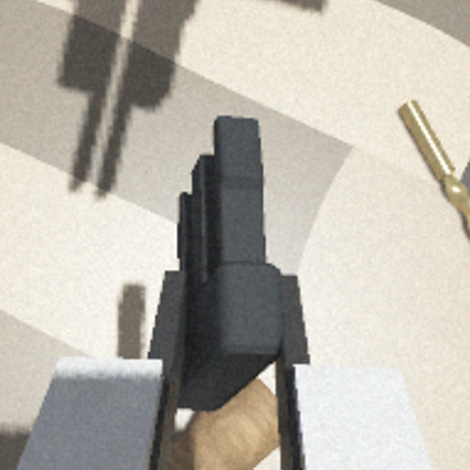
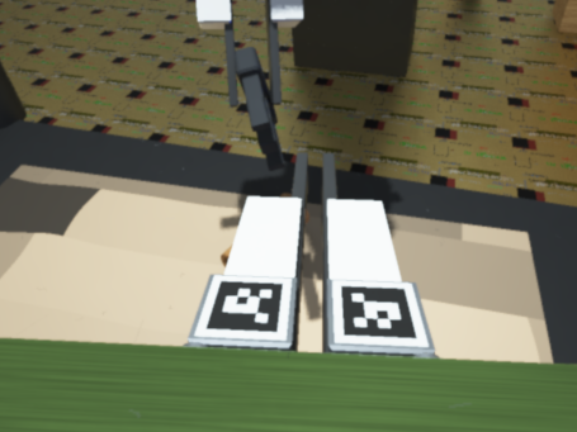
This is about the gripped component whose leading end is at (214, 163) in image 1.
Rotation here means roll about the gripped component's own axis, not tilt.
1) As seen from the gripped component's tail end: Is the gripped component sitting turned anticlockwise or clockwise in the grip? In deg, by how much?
14° clockwise
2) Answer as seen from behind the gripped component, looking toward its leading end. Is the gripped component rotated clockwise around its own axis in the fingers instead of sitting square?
yes
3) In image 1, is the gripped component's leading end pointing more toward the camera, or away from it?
away
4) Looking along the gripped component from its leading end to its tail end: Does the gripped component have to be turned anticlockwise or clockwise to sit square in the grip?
clockwise
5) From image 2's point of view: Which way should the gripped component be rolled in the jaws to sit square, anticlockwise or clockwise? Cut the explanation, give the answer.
clockwise
